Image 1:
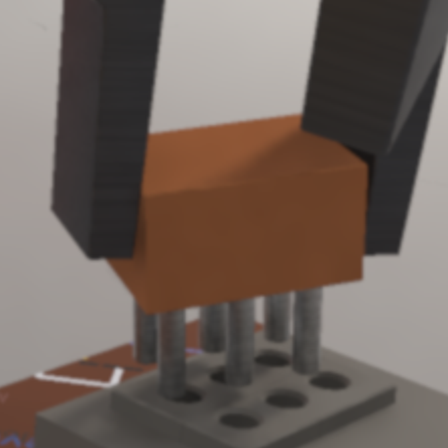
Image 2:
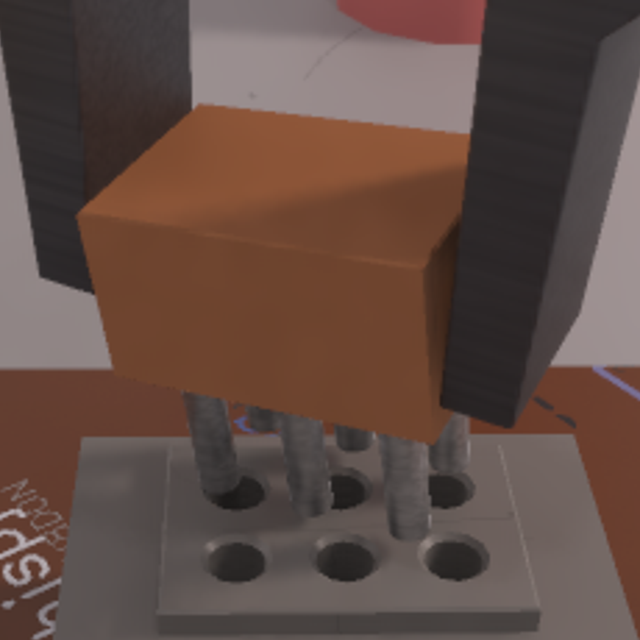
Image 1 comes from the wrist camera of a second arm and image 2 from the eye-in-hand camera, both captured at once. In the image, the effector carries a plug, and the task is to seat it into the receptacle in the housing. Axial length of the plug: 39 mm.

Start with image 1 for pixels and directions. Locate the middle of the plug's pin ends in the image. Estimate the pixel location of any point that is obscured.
(225, 363)

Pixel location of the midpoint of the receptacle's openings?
(256, 386)

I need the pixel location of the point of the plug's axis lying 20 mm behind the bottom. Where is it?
(227, 256)

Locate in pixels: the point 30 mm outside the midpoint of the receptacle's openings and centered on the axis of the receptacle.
(272, 216)

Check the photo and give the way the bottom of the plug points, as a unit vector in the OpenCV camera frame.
[0.03, 0.94, 0.35]

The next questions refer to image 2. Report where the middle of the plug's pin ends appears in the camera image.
(334, 470)

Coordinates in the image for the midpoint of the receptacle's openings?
(342, 521)

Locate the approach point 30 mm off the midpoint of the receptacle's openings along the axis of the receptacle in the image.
(353, 296)

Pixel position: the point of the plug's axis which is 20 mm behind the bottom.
(316, 329)

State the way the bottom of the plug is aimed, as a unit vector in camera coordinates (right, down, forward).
[0.12, 0.78, 0.61]

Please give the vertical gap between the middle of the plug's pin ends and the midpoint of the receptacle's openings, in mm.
2.2

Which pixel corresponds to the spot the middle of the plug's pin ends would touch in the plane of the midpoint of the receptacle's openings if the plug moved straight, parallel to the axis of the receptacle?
(333, 485)

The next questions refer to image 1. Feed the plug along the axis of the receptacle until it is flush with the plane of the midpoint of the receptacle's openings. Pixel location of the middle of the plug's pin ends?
(224, 375)

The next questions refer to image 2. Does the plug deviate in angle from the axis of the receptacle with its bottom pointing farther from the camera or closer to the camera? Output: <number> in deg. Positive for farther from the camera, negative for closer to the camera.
1.6

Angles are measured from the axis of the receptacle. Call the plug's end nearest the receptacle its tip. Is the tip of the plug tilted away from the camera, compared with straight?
Yes

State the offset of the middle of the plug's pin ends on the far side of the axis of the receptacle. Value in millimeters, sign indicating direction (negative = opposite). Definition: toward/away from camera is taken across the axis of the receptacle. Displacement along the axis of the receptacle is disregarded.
6.3

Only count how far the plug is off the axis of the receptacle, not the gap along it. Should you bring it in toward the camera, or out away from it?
In toward the camera

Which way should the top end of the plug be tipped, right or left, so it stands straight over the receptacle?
It should be tipped right.

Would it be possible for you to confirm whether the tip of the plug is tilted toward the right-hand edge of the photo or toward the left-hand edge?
It is tilted toward the right-hand edge.

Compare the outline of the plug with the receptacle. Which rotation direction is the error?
Clockwise

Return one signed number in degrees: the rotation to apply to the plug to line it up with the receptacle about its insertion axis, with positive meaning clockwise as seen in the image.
-28.3

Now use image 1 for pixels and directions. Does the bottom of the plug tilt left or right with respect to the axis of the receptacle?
Right
